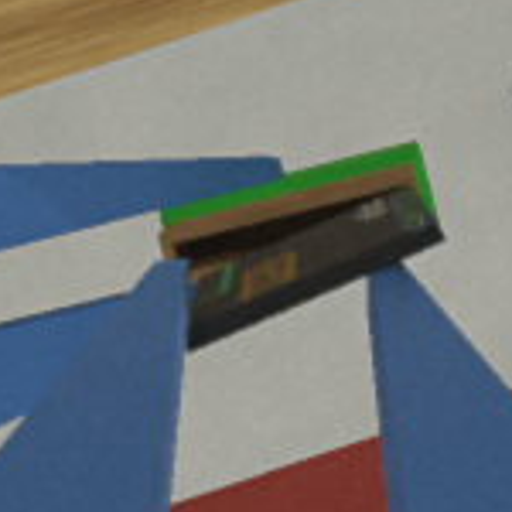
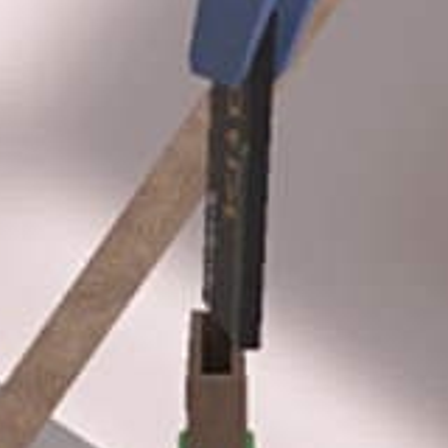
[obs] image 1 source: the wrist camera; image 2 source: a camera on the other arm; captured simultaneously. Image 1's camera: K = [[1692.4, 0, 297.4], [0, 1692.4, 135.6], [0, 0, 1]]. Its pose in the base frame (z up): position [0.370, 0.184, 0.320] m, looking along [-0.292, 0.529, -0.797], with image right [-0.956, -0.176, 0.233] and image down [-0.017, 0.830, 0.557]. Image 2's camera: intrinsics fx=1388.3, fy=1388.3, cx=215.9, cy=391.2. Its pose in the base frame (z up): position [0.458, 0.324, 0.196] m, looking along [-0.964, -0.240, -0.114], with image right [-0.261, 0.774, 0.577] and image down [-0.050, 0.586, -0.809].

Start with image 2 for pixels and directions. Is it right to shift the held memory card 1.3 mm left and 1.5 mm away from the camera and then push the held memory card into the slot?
Not yet. That move goes the wrong way. Swing the held memory card's tail end 2.1° left and 2.3° towards the camera, pivoting on its leading end. Roll it 9.4° clockwise, as seen from its tail end. Move the held memory card 1.3 mm left and 1.5 mm towards the camera. Then push it straight in.

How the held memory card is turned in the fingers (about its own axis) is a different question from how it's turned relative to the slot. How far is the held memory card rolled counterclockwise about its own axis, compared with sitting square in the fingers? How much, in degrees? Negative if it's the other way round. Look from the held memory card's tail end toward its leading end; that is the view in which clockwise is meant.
23.6
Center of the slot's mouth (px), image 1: (291, 229)
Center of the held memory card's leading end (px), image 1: (308, 239)
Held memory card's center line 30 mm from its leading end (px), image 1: (312, 283)
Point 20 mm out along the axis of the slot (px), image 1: (281, 249)
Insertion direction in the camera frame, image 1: [0.04, -0.04, 1.00]
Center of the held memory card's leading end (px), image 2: (229, 324)
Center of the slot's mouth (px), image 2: (216, 341)
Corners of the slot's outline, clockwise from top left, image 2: (201, 312), (231, 312), (233, 375), (198, 375)
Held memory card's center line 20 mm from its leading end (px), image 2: (237, 131)
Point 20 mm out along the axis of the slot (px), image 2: (216, 148)
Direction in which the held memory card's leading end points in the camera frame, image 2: [-0.04, 0.97, 0.26]
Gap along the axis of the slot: 1.4 mm
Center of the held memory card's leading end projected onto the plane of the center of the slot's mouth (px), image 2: (229, 337)
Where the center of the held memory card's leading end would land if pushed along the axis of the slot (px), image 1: (309, 238)
